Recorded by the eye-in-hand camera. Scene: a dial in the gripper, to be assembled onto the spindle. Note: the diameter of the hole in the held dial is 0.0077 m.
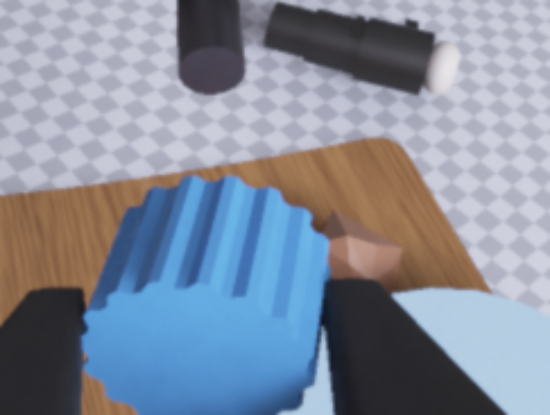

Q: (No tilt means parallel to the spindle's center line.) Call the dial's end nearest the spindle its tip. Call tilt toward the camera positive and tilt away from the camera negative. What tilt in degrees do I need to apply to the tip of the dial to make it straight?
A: +11°
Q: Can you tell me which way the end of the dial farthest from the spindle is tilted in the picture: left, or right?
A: Left
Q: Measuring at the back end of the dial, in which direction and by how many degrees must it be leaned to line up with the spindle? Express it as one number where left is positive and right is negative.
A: -12°
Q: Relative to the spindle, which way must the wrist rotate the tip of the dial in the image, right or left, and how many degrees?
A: Left, 12 degrees
